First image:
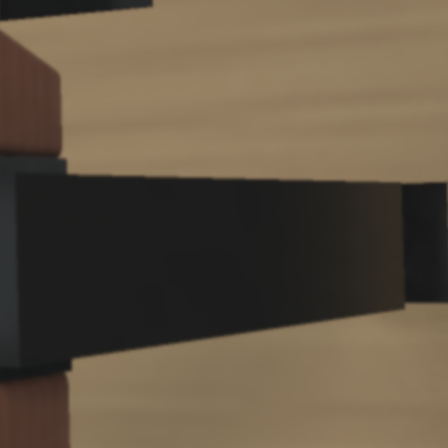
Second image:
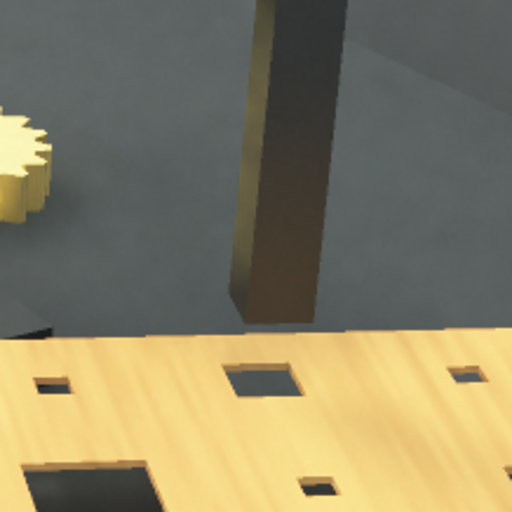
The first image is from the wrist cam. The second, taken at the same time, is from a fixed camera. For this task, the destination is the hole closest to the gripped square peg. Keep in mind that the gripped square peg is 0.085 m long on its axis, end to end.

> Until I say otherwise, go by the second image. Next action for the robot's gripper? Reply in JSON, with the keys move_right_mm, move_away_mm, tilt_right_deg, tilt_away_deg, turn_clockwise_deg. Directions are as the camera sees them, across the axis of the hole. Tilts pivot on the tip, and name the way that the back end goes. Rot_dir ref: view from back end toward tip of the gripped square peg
{"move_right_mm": 0.1, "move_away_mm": -0.1, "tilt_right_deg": 0, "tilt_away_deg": 0, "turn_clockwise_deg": 0}

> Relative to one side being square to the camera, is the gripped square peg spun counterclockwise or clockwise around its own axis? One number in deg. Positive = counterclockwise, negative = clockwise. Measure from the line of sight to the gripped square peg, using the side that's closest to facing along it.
17

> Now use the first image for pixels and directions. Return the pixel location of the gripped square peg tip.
(343, 246)

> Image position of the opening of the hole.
(390, 243)

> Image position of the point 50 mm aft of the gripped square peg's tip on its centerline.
(144, 258)

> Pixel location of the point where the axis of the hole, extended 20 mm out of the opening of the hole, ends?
(330, 247)

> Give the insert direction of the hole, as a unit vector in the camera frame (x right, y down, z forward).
[0.52, 0.01, 0.85]

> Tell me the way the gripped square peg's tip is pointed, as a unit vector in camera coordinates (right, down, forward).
[0.53, 0.01, 0.85]

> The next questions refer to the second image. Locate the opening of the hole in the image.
(263, 379)

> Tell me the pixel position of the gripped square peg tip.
(270, 308)

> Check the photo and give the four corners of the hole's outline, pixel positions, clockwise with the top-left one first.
(220, 364), (289, 362), (307, 395), (237, 397)

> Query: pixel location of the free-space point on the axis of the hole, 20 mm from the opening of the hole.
(272, 292)

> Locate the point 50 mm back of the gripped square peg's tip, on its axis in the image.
(293, 82)

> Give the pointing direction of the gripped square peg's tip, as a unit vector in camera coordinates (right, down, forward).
[-0.07, 0.93, 0.37]

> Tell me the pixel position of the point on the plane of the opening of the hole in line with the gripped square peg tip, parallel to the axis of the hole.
(263, 379)

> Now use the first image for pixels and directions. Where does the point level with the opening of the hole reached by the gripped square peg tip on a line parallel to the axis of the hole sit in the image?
(392, 243)

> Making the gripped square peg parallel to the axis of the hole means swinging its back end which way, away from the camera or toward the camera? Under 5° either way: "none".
none
